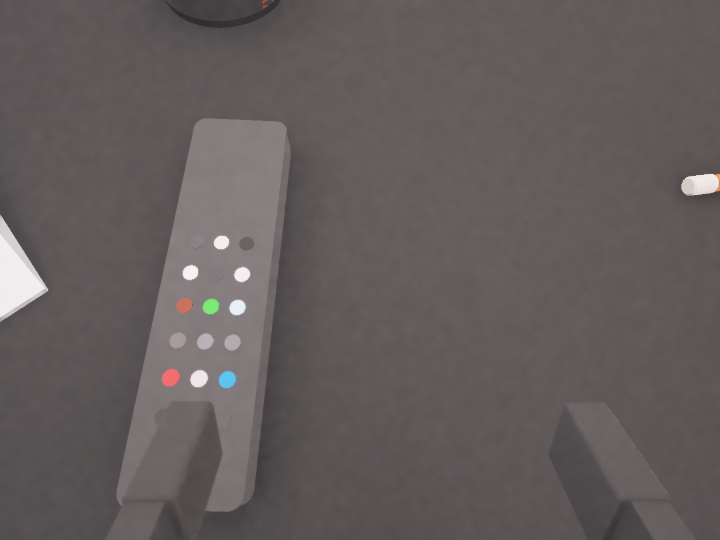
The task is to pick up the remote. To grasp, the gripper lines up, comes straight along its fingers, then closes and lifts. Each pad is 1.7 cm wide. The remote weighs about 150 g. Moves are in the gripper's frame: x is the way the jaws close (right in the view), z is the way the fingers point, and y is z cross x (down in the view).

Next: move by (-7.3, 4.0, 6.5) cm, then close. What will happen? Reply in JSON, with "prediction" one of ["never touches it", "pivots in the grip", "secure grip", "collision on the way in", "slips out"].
{"prediction": "secure grip"}
